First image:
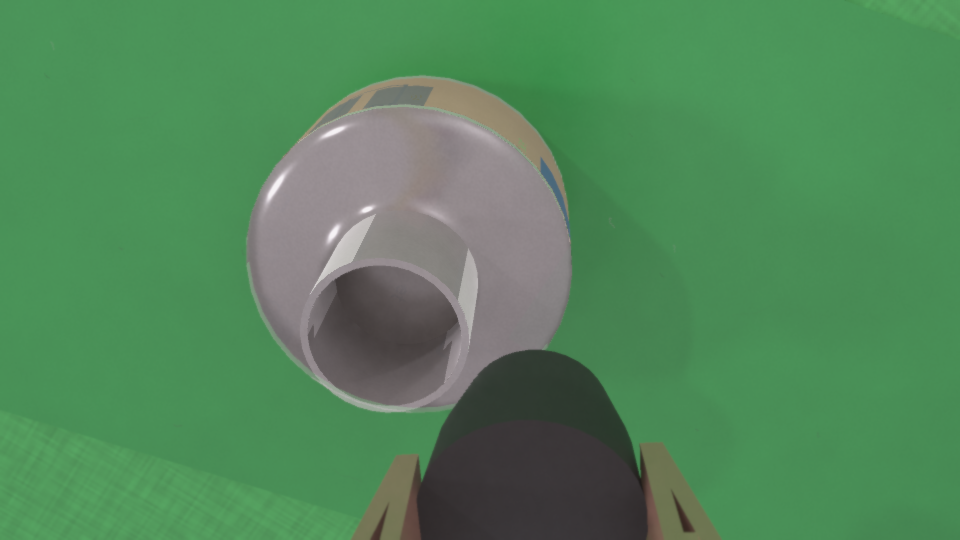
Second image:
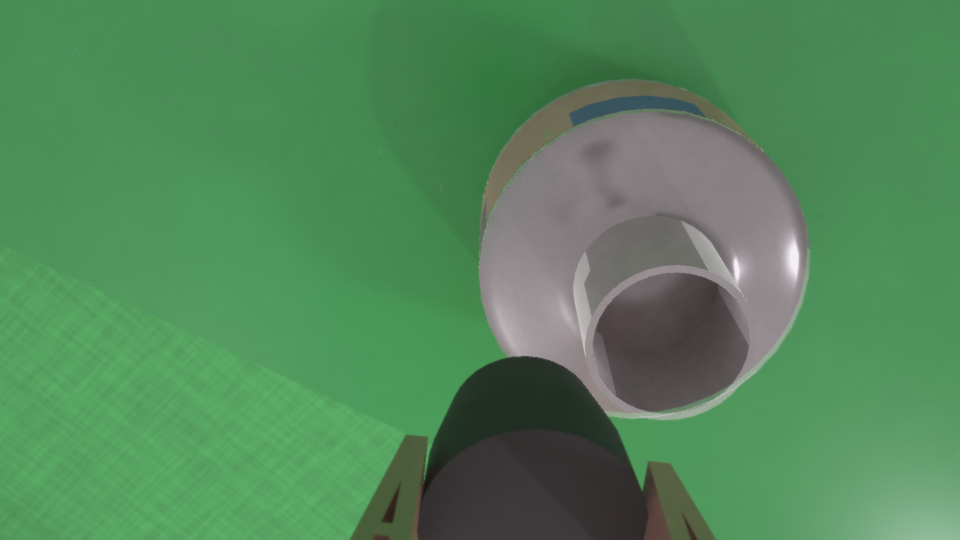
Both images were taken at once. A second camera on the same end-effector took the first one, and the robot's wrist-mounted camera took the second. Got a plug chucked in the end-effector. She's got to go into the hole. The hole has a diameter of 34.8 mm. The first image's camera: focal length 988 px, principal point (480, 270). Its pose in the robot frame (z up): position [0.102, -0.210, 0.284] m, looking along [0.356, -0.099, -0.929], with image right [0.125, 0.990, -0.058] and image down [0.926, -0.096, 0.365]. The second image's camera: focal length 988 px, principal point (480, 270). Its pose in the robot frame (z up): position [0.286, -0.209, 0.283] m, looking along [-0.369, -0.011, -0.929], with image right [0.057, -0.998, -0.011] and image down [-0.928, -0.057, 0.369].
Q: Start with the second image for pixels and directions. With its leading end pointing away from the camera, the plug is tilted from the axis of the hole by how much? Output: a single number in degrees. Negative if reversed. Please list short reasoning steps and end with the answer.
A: Leading end at (522, 421)
30 mm back along its center line: (532, 520)
If it were straight, that would be at (527, 519)
The difference has a component of 1.5 px away from the camera
At about 5.37 px/mm, that's 1.5 / 5.37 = 0.3 mm
Its back end leans asin(0.3 / 30) = 1° that way, so its leading end points towards the camera
So: -1

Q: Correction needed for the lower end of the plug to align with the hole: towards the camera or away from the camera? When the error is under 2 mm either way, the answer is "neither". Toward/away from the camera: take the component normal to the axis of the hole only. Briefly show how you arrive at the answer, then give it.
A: The second image: leading end at (522, 421), hole at (670, 345)
The first image: leading end at (536, 415), hole at (384, 337)
Let g be the gap along the axis, d the offset away from the second image's camera, and s the offset to the right in the second image
s ≈ -32.6 mm
In the second image it looks 4.0 mm out along the axis: 0.47 g + 0.87 d + 0.14 s = 4.0
In the first image it looks 4.7 mm out along the axis: 0.45 g - 0.65 d + 0.61 s = 4.7
Solving: g = 38.7 mm, d = -11.0 mm
So: away

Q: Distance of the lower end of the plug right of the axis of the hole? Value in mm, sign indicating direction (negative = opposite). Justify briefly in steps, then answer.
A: Leading end at (522, 421), hole at (670, 345)
Gap along the axis ≈ 38.8 mm
Pushed straight in, it lands at (517, 332)
Its miss has a component of 147.4 px left
Scale that way ≈ 4.52 px/mm
Offset = 147.4 / 4.52 = 32.6 mm
So: -32.6
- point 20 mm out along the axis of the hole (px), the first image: (369, 379)
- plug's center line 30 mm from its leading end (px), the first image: (531, 512)
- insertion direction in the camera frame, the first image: [0.06, -0.37, 0.93]
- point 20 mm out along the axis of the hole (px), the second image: (687, 388)
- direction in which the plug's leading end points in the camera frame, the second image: [-0.01, -0.37, 0.93]
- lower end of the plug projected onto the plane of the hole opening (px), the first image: (537, 327)
